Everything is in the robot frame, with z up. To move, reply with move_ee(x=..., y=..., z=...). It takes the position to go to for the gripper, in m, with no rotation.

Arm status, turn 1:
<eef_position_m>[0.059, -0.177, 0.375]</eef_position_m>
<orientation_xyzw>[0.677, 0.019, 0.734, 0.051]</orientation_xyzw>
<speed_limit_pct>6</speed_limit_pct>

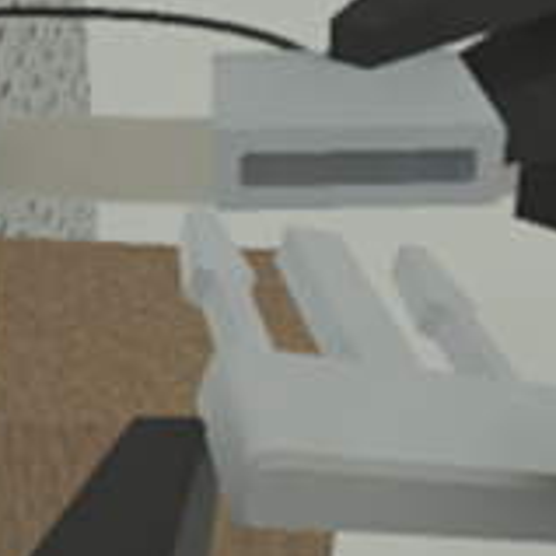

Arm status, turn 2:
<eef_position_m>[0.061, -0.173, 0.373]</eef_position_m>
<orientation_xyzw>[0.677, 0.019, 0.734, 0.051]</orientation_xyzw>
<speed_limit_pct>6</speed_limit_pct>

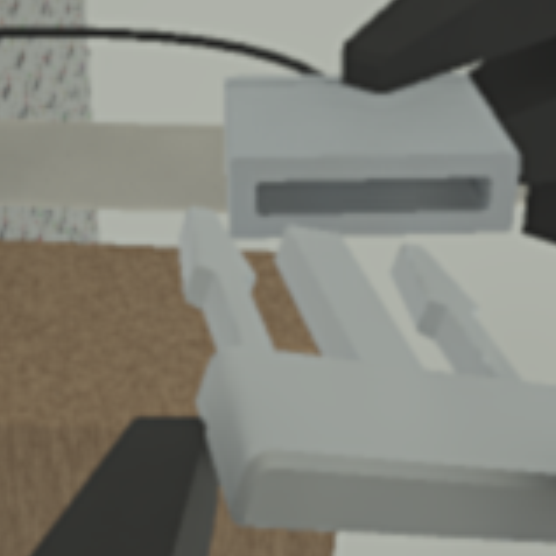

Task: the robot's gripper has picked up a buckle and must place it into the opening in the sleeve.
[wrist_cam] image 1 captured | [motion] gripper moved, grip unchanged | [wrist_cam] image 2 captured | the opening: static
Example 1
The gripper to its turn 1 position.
move_ee(x=0.059, y=-0.177, z=0.375)
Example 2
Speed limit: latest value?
6%
